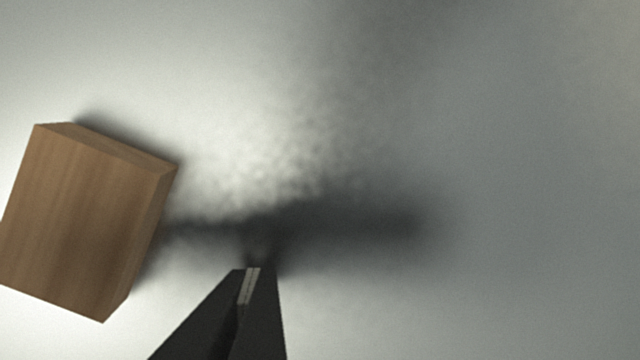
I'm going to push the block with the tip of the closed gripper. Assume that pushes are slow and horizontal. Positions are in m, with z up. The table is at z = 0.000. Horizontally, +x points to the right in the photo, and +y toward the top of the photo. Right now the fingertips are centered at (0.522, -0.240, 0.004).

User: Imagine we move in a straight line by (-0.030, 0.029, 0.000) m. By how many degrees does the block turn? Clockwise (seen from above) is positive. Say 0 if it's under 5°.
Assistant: -35

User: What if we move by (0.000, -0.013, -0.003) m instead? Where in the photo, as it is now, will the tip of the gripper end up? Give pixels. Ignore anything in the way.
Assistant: (256, 322)
